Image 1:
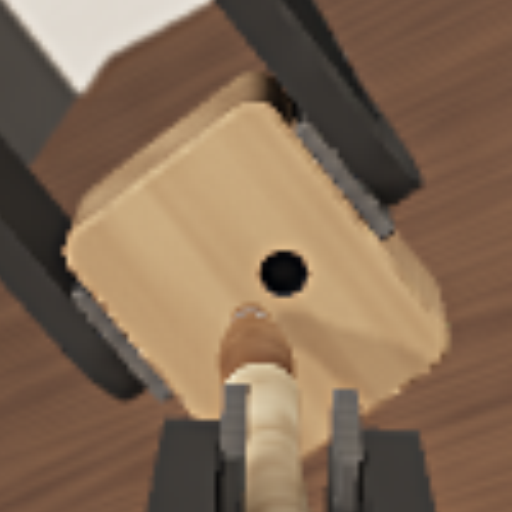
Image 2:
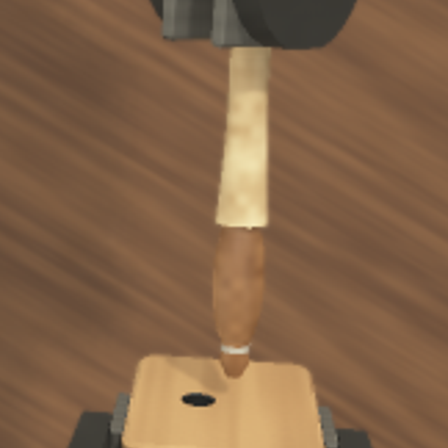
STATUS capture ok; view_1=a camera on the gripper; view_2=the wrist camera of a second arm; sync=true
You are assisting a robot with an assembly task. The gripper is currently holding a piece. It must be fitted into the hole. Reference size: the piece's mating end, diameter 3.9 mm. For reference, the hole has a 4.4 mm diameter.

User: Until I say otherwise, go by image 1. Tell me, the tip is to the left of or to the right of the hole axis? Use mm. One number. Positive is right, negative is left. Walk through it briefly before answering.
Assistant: Tip at (249,315), hole at (284,273)
Gap along the axis ≈ 3.7 mm
Pushed straight in, it lands at (250,304)
Its miss has a component of 33.1 px left
Scale that way ≈ 10.1 px/mm
Offset = 33.1 / 10.1 = 3.3 mm
Answer: -3.3
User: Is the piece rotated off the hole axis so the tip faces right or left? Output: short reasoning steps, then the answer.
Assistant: Tip at (249,315)
30 mm back along its center line: (265,438)
If it were straight, that would be at (243,423)
The difference has a component of 22.6 px right
At about 11.9 px/mm, that's 22.6 / 11.9 = 1.9 mm
Its rear end leans asin(1.9 / 30) = 4° that way, so its tip points left
Answer: Left
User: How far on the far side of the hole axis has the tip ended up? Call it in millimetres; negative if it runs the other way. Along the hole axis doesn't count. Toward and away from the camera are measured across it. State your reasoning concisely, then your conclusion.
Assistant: Image 1: tip at (249,315), hole at (284,273)
Image 2: tip at (233,375), hole at (198,399)
Let g be the gap along the axis, d the offset away from image 1's camera, and s the offset to the right in image 1
s ≈ -3.3 mm
In image 1 it looks 4.1 mm out along the axis: 0.28 g + 0.96 d + 0.03 s = 4.1
In image 2 it looks 3.6 mm out along the axis: 0.92 g + 0.3 d + 0.24 s = 3.6
Solving: g = 3.7 mm, d = 3.3 mm
Answer: +3.3
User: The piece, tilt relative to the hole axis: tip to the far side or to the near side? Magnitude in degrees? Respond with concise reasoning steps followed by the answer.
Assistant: If it were straight, the piece would be seen about 18° from end-on
It's seen about 20° from end-on
Its rear end leans 20 - 18 = 2° to the far side, so its tip points to the near side
Answer: Near side, 2 degrees
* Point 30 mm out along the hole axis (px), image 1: (283,373)
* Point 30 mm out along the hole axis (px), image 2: (212,186)
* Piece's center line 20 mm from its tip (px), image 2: (241,232)
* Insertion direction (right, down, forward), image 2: [-0.06, 0.95, 0.31]
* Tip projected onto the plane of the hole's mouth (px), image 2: (231,400)
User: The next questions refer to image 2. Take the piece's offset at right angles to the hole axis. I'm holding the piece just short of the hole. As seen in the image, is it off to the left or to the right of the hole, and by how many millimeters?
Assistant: To the right, 4.6 mm
